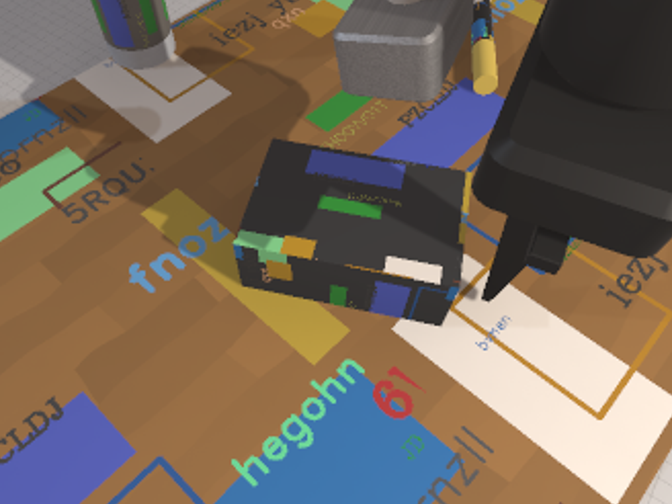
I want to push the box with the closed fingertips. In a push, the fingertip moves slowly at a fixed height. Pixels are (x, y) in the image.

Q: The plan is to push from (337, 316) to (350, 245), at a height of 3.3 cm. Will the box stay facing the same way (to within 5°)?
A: Yes.
